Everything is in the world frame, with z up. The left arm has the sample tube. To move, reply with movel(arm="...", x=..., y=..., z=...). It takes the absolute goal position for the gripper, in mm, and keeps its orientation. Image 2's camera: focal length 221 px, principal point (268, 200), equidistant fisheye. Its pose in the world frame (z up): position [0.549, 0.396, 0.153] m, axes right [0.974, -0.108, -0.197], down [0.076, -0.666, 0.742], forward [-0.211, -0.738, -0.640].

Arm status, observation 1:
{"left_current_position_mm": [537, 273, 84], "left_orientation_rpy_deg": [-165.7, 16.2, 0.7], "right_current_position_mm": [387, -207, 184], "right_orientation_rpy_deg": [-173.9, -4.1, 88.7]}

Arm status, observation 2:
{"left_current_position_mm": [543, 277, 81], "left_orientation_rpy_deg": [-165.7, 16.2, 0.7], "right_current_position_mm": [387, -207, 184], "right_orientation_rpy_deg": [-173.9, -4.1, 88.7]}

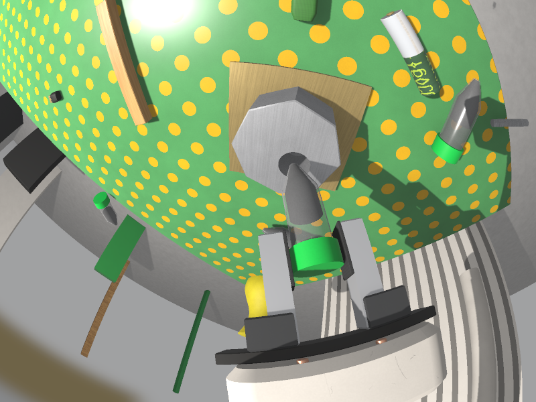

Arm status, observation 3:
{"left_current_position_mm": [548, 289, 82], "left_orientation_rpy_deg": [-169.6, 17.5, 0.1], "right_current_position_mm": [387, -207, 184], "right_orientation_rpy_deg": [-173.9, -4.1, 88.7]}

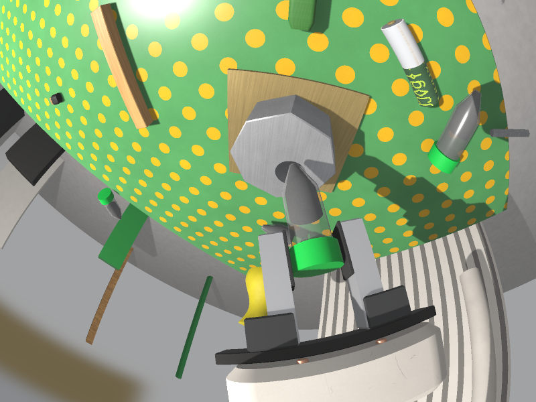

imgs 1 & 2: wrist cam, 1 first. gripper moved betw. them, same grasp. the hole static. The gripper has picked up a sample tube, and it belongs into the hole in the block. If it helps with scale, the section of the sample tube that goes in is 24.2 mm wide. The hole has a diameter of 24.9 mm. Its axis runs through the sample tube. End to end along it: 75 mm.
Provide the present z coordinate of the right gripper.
184
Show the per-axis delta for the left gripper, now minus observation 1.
[11, 16, -2]
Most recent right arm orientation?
[-173.9, -4.1, 88.7]
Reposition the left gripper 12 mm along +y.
movel(arm="left", x=548, y=301, z=82)
